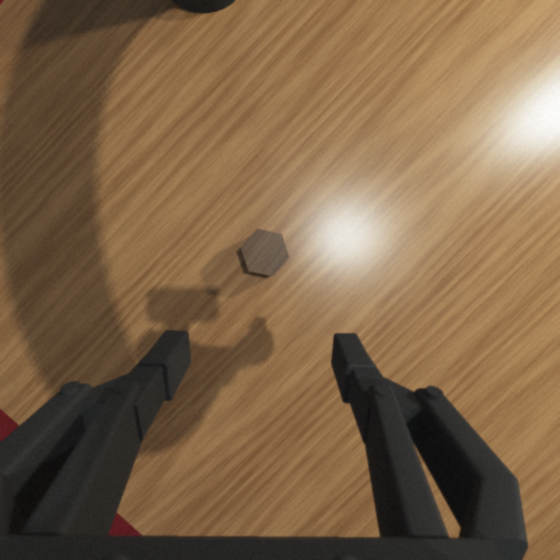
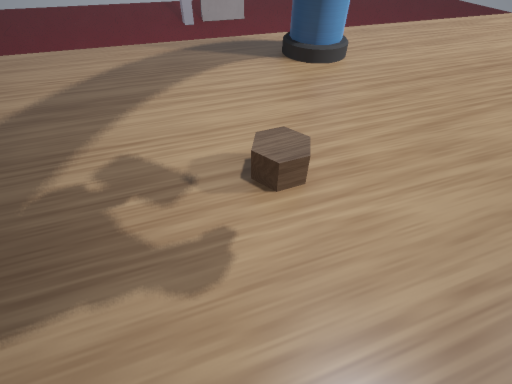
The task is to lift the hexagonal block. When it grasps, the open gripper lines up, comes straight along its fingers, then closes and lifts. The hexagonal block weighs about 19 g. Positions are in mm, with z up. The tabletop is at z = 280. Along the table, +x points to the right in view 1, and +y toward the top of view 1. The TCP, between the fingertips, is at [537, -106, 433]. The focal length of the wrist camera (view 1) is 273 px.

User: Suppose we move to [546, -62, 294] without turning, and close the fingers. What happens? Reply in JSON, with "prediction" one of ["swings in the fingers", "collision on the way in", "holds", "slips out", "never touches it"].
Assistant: {"prediction": "collision on the way in"}

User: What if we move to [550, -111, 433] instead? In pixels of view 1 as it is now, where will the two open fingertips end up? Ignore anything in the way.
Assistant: [221, 359] and [362, 361]

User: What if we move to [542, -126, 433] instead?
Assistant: [202, 393] and [342, 395]

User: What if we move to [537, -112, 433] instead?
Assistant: [191, 360] and [332, 362]

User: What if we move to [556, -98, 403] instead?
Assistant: [241, 315] and [354, 317]
